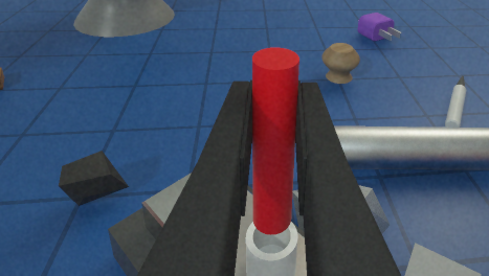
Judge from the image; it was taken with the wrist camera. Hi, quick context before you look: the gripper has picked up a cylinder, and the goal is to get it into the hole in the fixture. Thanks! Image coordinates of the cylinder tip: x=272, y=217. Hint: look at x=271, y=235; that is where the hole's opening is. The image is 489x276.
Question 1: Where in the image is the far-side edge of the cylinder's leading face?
x=272, y=202

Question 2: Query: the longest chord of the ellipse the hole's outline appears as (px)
38 px

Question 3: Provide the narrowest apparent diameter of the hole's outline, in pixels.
34 px

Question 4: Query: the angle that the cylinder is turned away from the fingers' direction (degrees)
90.0°

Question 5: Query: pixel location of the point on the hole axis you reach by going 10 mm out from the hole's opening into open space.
x=272, y=214

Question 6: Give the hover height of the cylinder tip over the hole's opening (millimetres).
10.1 mm

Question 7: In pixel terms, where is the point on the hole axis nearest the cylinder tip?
x=272, y=214

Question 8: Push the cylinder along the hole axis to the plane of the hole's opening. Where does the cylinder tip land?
x=271, y=239

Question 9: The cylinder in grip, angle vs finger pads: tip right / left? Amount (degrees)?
0.0°

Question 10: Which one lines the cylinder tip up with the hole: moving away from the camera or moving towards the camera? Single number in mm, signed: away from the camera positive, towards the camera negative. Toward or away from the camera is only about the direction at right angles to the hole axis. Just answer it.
1.4
